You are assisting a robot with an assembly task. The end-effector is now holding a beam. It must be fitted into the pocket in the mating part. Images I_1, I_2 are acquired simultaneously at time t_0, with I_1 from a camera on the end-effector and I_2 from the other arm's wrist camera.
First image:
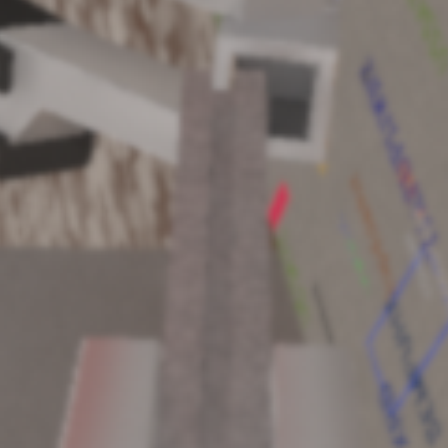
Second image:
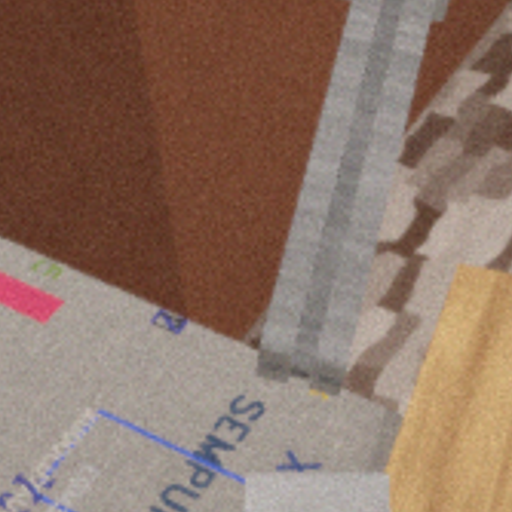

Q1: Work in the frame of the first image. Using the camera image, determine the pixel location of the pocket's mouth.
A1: (271, 100)
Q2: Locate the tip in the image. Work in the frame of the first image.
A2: (223, 105)
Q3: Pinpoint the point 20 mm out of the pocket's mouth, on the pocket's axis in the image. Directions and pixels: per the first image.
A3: (265, 147)
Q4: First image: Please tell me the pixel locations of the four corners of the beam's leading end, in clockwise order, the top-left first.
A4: (183, 68), (265, 70), (262, 141), (182, 139)
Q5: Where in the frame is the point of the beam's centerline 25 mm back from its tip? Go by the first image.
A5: (220, 216)
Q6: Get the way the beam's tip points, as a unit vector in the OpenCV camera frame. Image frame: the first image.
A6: [0.06, -0.46, 0.89]
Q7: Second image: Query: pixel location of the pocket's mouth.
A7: (317, 485)
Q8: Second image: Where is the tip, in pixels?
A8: (299, 372)
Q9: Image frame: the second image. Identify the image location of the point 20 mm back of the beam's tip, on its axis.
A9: (338, 219)
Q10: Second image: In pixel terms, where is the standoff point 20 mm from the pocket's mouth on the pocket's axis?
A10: (318, 319)
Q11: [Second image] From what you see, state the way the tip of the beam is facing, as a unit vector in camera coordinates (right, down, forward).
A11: [-0.23, 0.90, -0.37]
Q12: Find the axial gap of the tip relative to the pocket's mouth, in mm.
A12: 11.8
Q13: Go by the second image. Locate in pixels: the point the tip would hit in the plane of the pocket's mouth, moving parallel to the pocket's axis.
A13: (298, 475)
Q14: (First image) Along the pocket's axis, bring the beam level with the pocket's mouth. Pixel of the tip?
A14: (229, 80)
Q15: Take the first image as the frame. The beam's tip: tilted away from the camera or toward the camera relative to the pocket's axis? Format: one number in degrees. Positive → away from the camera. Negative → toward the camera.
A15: -12
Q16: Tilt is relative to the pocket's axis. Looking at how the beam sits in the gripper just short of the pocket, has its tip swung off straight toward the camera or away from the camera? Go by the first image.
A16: Its tip has swung 12° toward the camera.
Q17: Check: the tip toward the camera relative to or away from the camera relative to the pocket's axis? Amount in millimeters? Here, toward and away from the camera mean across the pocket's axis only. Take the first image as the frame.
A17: 1.6 mm toward
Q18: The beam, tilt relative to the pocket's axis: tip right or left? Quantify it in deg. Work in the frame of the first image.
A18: 5° left
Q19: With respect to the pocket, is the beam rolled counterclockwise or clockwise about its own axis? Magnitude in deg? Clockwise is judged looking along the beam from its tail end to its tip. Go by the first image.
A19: 4° counterclockwise
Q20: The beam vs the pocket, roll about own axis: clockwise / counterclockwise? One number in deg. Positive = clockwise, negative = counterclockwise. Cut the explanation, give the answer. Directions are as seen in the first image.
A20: -4
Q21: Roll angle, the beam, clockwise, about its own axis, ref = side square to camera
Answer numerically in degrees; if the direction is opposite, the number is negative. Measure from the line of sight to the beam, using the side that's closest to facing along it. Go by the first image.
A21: 0
